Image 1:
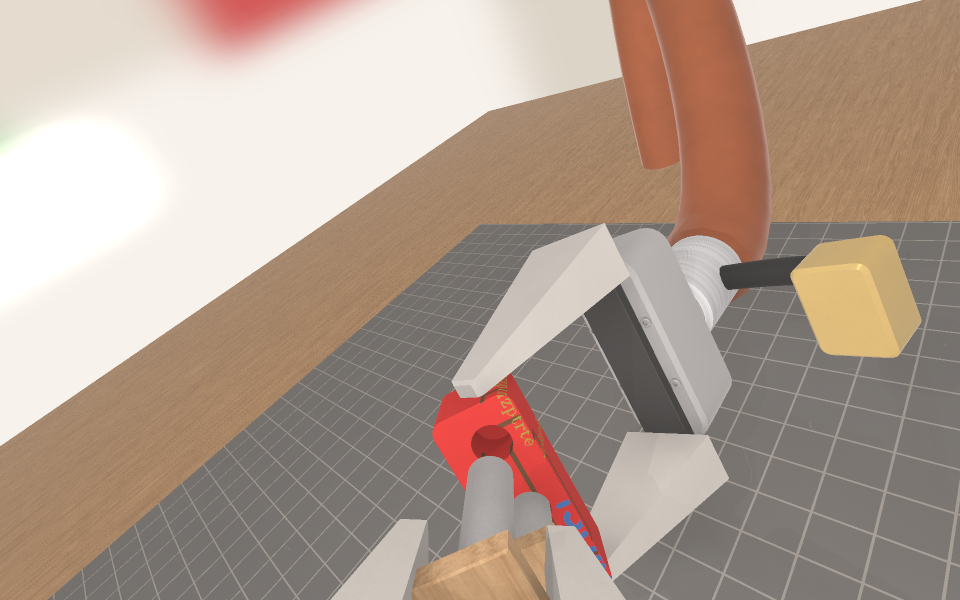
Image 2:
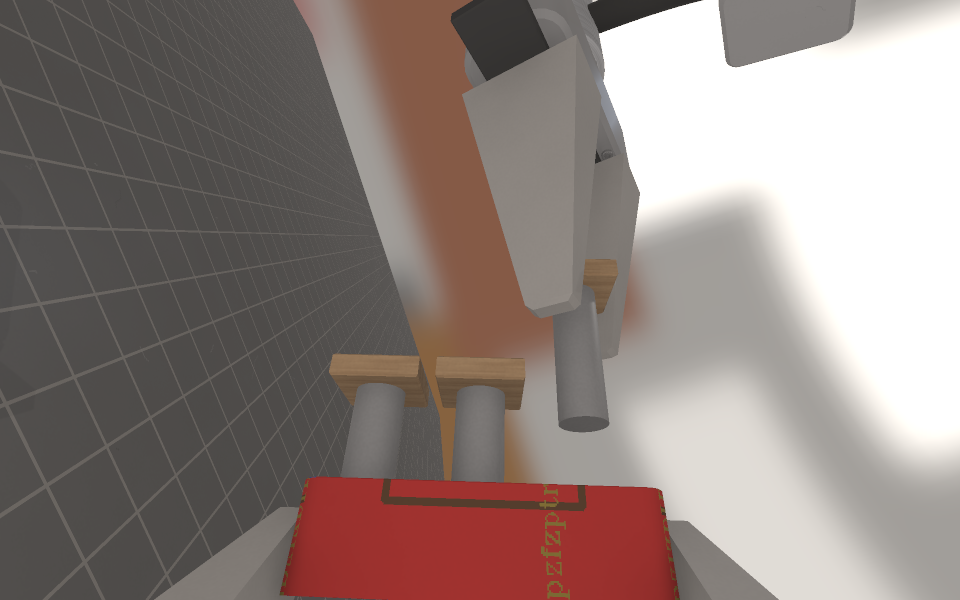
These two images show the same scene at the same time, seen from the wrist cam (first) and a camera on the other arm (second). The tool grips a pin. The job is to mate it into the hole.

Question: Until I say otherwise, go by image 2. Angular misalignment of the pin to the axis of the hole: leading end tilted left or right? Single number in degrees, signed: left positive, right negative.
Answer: 0
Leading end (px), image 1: (490, 476)
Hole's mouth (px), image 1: (492, 444)
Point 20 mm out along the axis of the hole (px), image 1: (490, 478)
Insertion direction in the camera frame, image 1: [0.05, -0.23, 0.97]
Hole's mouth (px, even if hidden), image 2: (589, 497)
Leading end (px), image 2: (583, 424)
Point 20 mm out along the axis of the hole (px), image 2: (583, 420)
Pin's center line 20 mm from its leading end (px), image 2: (578, 359)
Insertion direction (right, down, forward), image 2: [-0.03, 0.84, -0.54]
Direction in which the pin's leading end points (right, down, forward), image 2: [-0.03, 0.84, -0.54]
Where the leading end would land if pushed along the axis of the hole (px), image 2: (589, 497)
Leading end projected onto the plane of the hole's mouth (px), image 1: (492, 444)

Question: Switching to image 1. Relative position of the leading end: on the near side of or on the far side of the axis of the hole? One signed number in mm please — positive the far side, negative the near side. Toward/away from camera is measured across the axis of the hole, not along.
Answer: 0.0

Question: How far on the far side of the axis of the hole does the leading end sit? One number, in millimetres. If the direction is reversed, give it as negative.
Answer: 0.0
